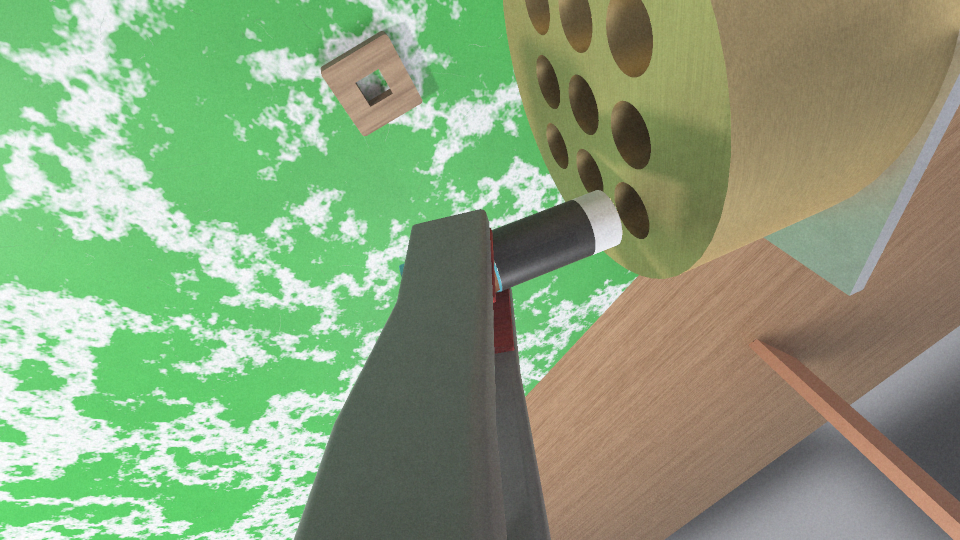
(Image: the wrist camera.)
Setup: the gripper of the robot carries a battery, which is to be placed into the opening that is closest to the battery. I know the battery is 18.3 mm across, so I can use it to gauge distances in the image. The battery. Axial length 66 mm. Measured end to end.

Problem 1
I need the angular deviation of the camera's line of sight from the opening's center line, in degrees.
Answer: 65 deg

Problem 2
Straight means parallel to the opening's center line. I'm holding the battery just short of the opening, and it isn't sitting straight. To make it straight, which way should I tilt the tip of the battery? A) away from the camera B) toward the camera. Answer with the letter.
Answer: B

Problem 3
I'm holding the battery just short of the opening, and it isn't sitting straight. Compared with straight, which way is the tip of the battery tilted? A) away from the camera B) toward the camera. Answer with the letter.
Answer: A

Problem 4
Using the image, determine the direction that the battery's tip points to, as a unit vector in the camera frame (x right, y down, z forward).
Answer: [0.93, -0.36, 0.10]

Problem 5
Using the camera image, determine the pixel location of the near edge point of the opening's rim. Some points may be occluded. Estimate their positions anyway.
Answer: (644, 205)

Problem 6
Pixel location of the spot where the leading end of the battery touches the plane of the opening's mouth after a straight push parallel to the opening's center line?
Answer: (628, 208)

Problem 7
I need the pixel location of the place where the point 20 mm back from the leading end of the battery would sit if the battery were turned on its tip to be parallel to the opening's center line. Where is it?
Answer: (548, 242)

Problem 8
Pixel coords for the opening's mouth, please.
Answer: (630, 210)

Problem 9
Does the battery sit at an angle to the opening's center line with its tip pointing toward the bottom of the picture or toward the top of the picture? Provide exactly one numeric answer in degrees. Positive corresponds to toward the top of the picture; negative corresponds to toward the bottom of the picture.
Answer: -2

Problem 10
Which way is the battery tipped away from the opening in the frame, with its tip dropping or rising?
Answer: dropping

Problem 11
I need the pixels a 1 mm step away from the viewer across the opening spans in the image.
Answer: 1.4

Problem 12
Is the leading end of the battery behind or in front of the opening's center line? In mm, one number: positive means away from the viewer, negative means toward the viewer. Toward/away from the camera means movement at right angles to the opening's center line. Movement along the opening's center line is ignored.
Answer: +1

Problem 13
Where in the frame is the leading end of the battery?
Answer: (606, 217)
